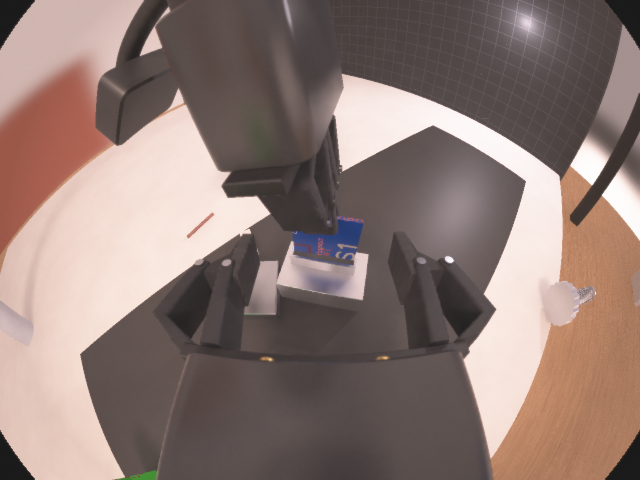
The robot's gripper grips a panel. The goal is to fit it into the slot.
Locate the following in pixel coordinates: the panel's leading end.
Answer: (324, 253)
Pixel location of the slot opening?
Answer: (323, 257)
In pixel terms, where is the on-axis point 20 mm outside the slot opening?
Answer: (322, 241)
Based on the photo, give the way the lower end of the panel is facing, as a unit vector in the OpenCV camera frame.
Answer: [-0.03, 0.62, 0.78]
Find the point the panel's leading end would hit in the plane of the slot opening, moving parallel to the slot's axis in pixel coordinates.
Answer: (324, 255)
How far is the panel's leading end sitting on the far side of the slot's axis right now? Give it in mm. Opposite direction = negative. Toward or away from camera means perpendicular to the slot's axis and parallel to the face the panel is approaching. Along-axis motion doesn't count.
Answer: 2
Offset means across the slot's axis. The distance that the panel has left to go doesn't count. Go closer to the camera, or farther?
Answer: Closer.
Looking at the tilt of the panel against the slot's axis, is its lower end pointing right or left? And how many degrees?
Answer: 2.9° left
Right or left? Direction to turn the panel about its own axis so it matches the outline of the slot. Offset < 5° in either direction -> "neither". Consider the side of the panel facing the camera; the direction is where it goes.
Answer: neither
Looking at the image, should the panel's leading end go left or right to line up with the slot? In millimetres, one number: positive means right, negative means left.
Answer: -1
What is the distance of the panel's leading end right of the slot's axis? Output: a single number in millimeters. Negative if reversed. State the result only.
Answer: 1
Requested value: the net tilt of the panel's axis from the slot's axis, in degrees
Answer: 3.3
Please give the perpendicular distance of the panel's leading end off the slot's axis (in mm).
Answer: 2
